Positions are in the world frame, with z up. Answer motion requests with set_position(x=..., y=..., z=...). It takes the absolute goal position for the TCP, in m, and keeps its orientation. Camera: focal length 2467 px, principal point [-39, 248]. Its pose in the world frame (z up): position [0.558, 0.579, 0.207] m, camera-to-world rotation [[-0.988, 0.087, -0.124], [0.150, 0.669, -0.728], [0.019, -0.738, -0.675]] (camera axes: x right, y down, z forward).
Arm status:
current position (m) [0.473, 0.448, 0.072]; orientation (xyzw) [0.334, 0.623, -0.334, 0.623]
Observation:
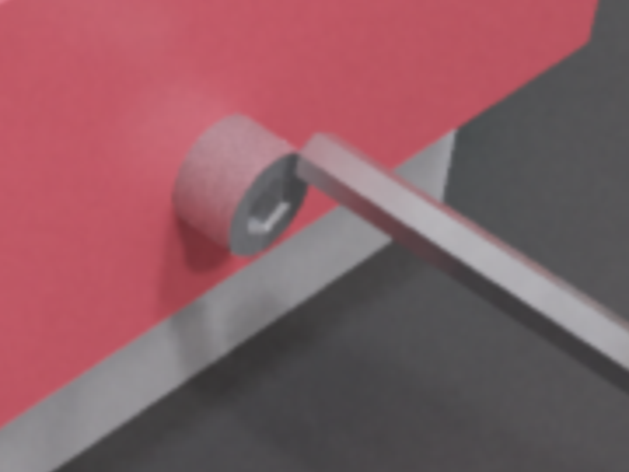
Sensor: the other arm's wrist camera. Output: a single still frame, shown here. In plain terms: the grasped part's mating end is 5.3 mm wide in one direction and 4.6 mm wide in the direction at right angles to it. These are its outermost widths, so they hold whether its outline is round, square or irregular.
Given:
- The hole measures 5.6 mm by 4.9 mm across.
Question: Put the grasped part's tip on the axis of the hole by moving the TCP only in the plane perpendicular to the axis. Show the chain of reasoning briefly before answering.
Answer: Now at [0.473, 0.448, 0.072]
Move by [0.002, 0.002, -0.006]
x: 0.473 + 0.002 = 0.475
y: 0.448 + 0.002 = 0.450
z: 0.072 - 0.006 = 0.066
Answer: set_position(x=0.475, y=0.450, z=0.066)
